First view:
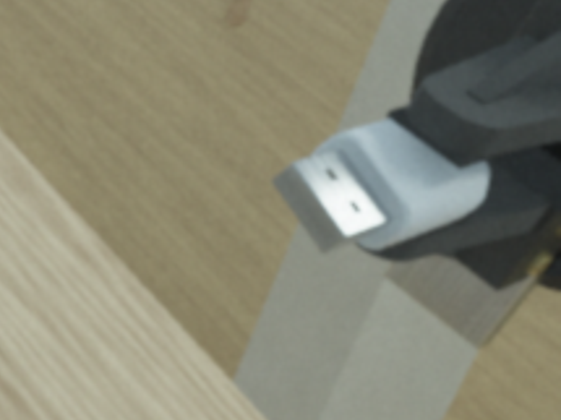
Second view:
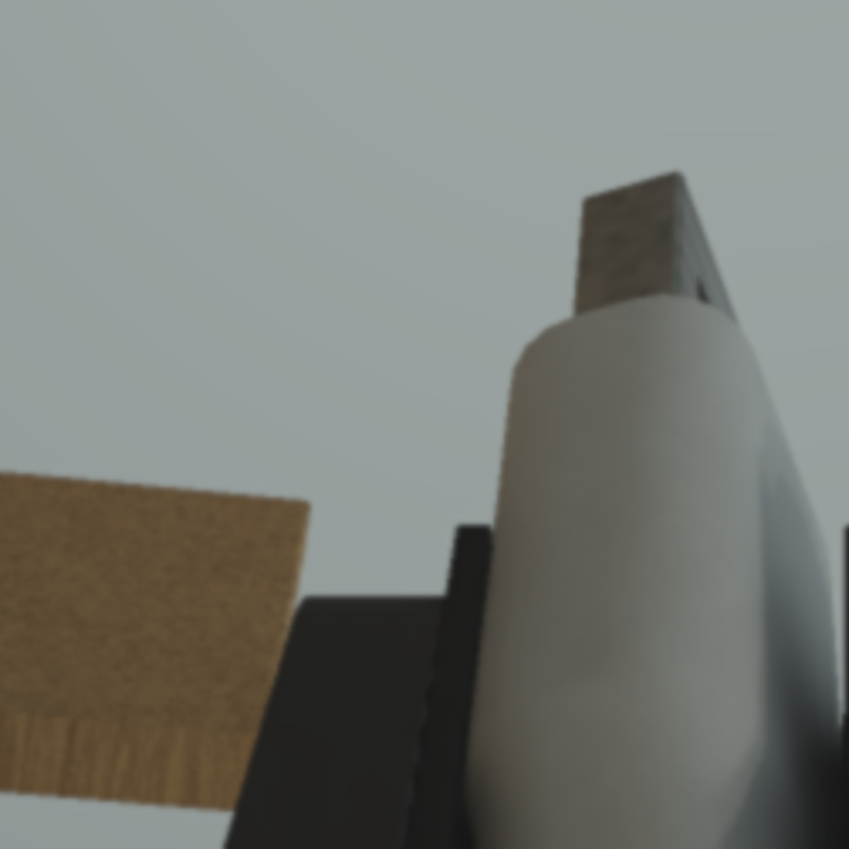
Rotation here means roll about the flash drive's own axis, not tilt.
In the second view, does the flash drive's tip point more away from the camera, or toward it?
Away

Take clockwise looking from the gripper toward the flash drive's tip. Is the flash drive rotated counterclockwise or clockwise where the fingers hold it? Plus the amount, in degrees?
Counterclockwise, 18°

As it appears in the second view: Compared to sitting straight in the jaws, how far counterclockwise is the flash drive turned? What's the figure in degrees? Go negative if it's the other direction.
18

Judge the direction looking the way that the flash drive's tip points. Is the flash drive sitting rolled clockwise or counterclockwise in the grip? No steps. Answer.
Counterclockwise

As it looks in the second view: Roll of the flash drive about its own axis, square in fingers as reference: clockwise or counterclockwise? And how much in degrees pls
Counterclockwise, 18°
